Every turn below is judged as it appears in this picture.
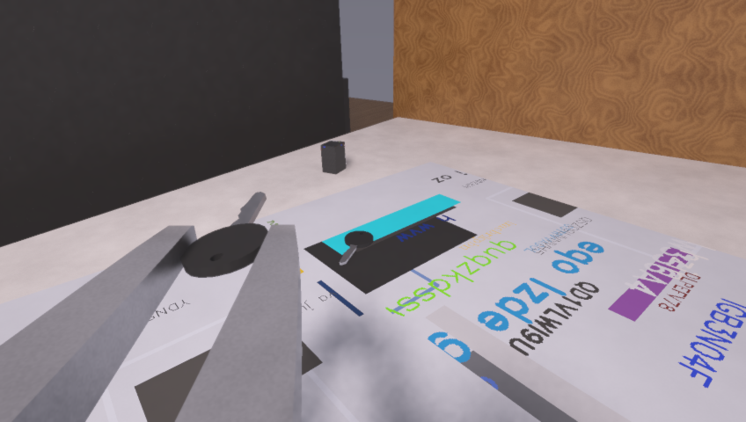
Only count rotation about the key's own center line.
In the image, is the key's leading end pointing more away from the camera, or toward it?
Away
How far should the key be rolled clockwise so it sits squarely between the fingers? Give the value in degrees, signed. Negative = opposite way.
10
